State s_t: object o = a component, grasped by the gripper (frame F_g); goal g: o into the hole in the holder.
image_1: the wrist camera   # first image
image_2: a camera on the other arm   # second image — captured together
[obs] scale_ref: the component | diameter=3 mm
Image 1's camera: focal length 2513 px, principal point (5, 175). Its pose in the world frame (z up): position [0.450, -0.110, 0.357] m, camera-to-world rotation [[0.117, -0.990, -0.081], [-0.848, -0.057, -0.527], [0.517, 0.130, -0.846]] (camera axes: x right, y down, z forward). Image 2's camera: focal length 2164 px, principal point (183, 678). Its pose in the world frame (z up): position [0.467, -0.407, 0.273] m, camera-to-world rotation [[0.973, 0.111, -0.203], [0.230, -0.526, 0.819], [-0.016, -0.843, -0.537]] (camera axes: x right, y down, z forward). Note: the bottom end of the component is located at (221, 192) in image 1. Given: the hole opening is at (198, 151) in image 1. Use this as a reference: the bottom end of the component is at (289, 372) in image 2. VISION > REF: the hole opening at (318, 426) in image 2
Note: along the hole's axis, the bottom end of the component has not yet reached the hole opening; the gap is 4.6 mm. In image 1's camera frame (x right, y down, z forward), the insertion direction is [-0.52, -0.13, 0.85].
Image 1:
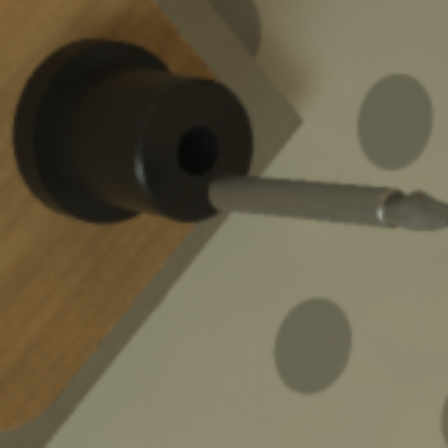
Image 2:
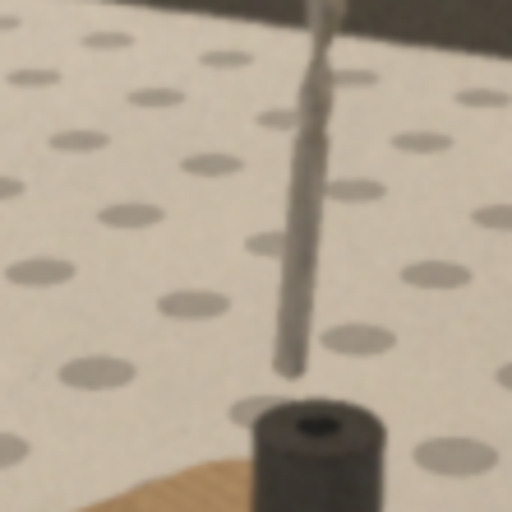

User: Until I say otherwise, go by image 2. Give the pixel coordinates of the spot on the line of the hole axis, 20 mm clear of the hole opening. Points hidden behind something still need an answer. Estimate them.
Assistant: (322, 209)
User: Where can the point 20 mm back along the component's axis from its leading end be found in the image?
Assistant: (310, 153)
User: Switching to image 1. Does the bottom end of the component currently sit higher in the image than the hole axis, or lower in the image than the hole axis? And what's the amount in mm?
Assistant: 2.9 mm lower
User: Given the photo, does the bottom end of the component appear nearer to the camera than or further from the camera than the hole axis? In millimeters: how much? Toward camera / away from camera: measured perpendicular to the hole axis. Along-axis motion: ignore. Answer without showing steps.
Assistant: 0.2 mm nearer
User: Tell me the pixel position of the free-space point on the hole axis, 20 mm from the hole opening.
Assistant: (349, 183)
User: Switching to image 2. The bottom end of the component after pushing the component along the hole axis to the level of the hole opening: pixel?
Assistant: (288, 420)
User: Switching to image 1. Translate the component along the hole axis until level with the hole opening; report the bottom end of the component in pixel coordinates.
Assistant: (188, 184)
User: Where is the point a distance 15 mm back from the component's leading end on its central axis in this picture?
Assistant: (338, 203)
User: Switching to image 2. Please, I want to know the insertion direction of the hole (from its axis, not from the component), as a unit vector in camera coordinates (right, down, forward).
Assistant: [0.02, 0.84, 0.54]
